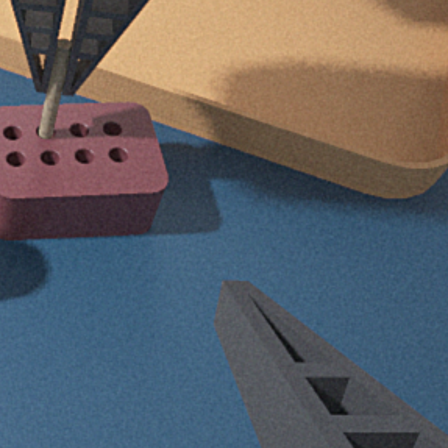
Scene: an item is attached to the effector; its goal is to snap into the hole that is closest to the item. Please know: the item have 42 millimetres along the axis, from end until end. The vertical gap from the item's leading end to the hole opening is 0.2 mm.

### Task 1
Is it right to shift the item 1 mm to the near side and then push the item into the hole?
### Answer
No. That move goes the wrong way. Tilt the item's rear end 2° left, pivoting on its tip. Move the item 1 mm to the far side. Then slide it straight in.
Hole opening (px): (46, 131)
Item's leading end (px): (45, 133)
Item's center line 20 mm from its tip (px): (53, 93)
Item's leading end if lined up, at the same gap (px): (46, 130)
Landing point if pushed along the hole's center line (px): (45, 134)
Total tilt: 2°
